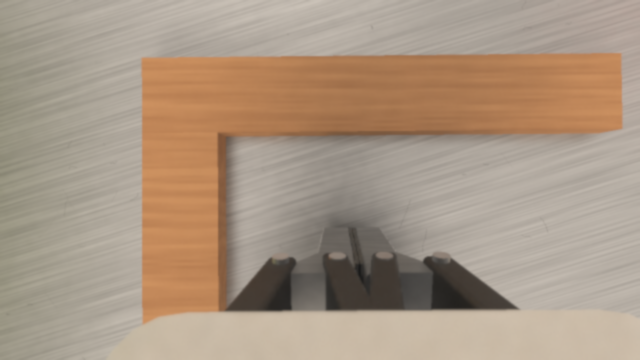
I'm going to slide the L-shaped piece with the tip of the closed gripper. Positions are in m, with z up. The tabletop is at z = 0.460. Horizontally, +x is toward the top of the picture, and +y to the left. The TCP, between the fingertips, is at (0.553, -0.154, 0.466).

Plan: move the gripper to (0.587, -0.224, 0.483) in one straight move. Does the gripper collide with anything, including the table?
No.
